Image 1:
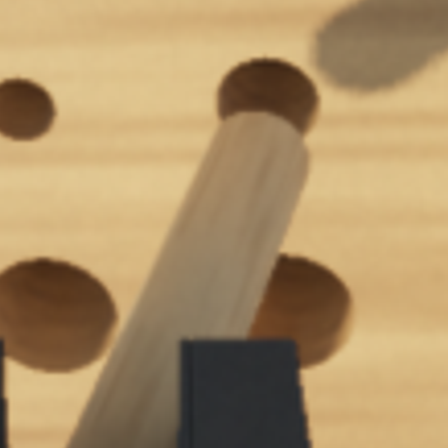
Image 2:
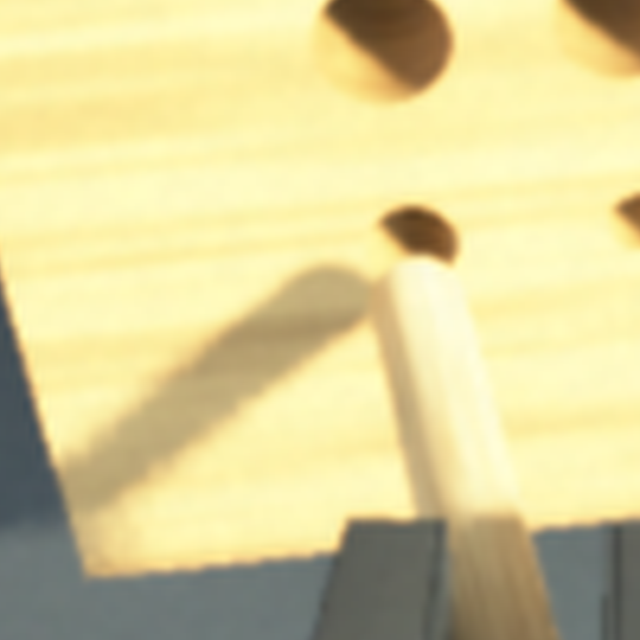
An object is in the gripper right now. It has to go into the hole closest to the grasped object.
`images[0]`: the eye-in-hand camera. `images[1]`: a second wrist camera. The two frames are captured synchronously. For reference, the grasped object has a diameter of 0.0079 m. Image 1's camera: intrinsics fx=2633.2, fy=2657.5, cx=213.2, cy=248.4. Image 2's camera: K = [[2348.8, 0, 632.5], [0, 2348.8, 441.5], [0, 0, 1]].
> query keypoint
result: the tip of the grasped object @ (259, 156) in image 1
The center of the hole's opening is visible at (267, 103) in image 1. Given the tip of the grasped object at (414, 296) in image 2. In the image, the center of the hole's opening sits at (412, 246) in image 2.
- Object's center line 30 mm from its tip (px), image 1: (166, 375)
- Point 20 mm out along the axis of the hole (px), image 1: (245, 246)
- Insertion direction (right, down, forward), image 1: [0.10, -0.55, 0.83]
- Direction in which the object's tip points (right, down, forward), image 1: [0.22, -0.50, 0.84]
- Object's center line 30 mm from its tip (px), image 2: (474, 537)
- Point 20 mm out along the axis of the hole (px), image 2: (418, 384)
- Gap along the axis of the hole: 7.7 mm
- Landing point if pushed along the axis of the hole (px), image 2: (412, 245)
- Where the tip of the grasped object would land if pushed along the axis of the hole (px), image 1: (268, 104)

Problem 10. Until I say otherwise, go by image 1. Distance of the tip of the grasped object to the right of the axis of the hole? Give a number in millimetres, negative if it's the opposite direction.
0.0

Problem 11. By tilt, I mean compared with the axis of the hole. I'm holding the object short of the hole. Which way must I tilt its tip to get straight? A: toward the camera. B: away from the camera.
A

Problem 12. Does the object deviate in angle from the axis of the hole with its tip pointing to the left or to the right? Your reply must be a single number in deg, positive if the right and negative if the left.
7

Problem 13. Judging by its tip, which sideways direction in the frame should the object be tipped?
Left

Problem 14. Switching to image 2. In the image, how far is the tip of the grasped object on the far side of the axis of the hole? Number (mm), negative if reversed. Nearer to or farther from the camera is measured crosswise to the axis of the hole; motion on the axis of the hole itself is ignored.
0.0

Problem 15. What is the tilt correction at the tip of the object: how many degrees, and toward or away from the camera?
2° away from the camera

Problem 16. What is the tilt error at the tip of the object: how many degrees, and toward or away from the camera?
2° toward the camera
